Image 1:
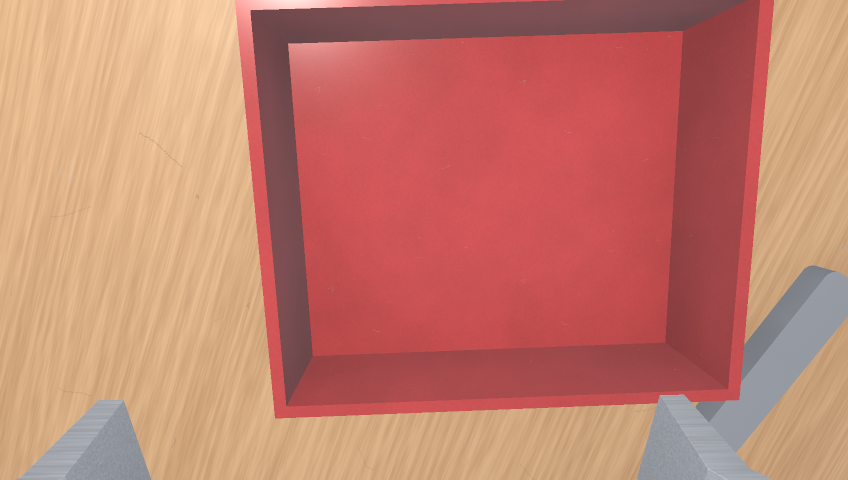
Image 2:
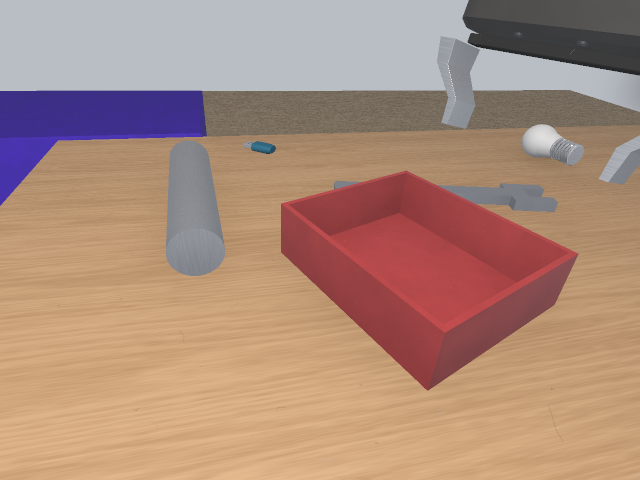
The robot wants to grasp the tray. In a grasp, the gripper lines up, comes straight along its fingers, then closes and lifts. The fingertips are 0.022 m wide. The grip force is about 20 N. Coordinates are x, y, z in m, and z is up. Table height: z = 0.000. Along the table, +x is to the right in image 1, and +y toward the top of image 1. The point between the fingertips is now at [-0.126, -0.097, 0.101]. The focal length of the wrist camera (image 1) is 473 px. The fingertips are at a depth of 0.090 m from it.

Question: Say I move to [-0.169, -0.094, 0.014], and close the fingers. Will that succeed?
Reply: Yes

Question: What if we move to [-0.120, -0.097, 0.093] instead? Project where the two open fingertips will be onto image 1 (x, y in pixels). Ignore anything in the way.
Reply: [190, 420] and [657, 416]

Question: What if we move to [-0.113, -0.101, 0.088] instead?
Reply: [236, 427] and [676, 423]

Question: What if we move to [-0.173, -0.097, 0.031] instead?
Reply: [118, 320] and [409, 318]
